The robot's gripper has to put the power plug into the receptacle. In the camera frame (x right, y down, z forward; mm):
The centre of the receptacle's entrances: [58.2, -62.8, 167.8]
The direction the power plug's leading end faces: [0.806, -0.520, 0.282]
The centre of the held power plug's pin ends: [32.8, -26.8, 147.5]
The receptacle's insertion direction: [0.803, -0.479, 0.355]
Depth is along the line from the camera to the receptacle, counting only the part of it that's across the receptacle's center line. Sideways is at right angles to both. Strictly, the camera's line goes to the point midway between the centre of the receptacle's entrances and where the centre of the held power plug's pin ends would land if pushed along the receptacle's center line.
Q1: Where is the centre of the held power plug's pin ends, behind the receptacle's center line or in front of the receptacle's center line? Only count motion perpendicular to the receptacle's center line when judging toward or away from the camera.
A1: in front

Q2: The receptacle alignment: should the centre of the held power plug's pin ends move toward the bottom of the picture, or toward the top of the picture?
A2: up

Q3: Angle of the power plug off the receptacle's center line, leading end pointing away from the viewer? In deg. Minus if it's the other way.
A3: -4

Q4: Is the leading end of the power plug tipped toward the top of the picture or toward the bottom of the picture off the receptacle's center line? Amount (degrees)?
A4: up, 2°
